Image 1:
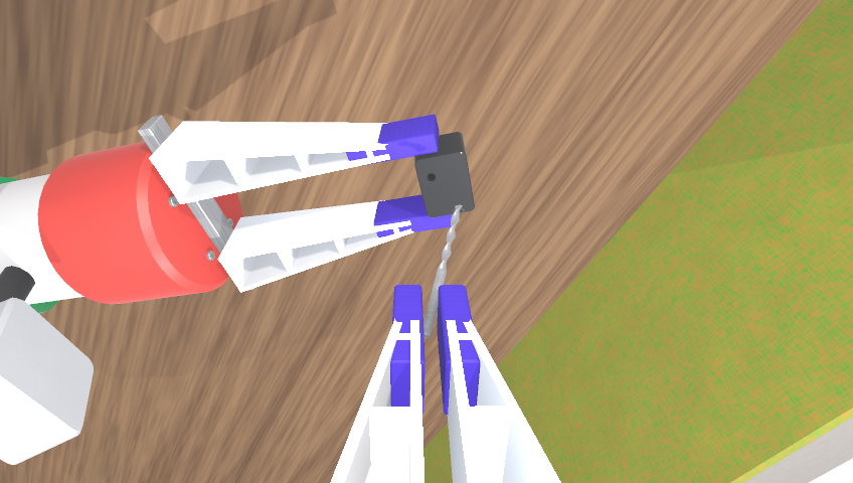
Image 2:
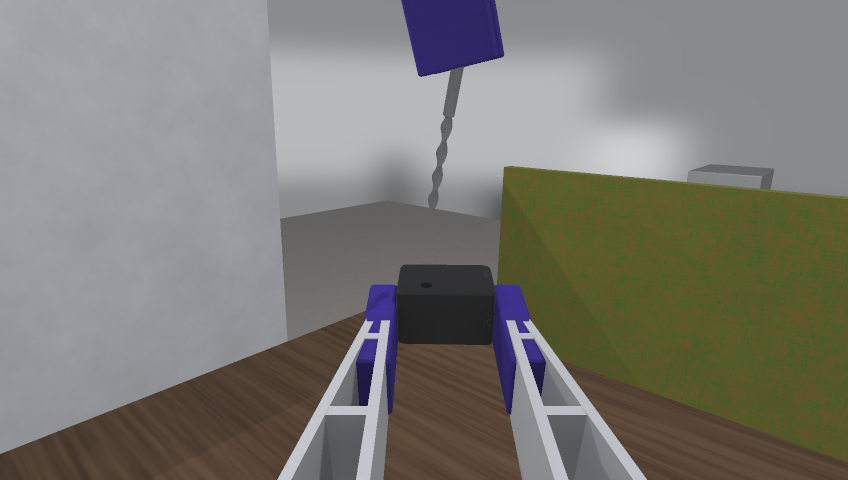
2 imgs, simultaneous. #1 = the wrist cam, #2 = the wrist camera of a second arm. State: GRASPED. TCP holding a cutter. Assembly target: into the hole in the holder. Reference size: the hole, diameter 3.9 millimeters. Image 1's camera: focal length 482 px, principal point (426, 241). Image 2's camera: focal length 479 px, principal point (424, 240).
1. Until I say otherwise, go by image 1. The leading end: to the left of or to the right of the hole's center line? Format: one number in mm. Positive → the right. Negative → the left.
10
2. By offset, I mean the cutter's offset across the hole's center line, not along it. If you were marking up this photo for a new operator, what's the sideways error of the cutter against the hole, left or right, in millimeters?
Right, 10 mm
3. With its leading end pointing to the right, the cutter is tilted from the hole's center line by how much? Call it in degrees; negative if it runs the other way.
16
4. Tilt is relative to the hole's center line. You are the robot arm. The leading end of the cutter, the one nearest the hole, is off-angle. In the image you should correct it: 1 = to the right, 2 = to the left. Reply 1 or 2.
2
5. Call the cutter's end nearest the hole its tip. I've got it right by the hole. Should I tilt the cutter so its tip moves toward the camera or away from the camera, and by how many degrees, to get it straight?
Tip away from the camera, 10°
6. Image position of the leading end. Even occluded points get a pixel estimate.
(458, 206)
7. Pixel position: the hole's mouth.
(431, 177)
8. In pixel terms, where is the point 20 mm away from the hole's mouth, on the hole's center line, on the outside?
(432, 204)
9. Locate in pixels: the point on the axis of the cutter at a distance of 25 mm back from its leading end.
(445, 256)
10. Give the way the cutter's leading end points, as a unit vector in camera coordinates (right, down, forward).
[0.23, -0.76, 0.60]
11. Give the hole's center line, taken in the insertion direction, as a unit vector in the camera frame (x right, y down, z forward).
[-0.02, -0.64, 0.77]
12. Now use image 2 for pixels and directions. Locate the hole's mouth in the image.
(426, 285)
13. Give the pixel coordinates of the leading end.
(431, 208)
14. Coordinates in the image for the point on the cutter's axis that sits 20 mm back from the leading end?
(441, 153)
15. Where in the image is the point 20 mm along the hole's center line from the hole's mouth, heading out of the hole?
(426, 226)
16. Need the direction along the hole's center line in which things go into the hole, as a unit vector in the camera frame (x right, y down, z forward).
[0.00, 0.93, 0.37]
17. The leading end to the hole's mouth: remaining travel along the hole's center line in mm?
23 mm
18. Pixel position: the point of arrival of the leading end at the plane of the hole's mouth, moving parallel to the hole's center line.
(430, 271)
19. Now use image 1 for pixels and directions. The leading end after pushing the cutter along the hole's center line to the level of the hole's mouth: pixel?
(454, 175)
